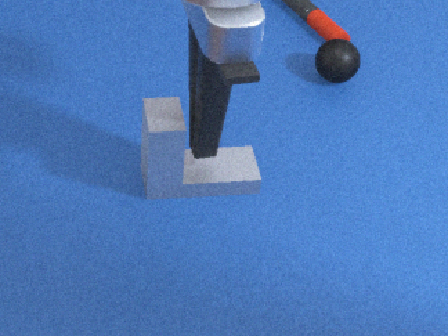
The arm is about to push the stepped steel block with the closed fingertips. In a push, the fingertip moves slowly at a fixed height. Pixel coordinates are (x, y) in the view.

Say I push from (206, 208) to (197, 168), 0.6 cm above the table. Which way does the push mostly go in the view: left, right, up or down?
up

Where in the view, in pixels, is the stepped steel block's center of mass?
(180, 156)

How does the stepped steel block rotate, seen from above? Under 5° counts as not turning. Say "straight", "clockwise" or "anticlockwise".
anticlockwise
